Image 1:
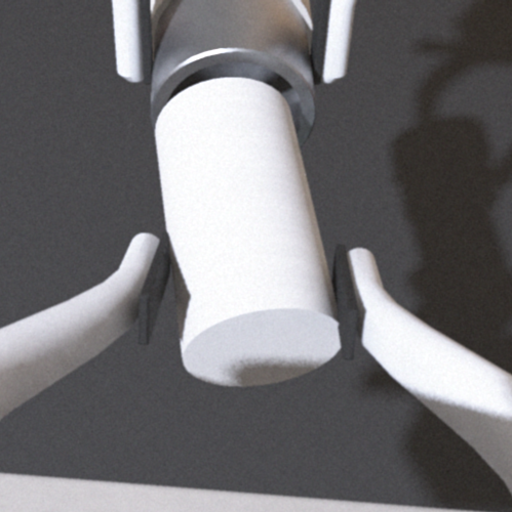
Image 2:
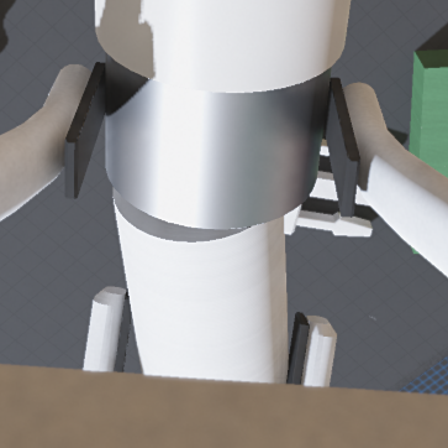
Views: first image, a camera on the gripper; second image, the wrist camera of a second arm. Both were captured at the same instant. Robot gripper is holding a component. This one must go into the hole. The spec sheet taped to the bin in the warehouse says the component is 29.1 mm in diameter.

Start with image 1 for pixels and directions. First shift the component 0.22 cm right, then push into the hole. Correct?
No. Tilt the component's tail end 6° left and 6° to the near side, pivoting on its tip. Then make that move, and guide it straight in.
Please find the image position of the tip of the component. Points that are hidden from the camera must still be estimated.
(223, 128)
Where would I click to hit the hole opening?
(233, 117)
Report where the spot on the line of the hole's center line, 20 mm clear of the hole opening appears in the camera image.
(236, 184)
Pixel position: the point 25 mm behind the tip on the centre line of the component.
(240, 222)
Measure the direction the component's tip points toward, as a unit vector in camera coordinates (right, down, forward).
[-0.13, -0.84, 0.53]
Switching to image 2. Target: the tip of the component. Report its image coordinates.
(197, 182)
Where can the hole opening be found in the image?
(211, 164)
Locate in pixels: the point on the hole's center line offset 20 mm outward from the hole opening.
(205, 257)
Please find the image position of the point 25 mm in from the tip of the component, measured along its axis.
(207, 285)
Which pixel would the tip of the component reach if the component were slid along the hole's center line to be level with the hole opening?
(198, 165)
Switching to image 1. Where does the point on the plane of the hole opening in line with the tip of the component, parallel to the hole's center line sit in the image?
(223, 116)
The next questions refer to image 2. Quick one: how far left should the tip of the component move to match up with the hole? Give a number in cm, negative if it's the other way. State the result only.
-0.22
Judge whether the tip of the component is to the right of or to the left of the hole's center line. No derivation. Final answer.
Left
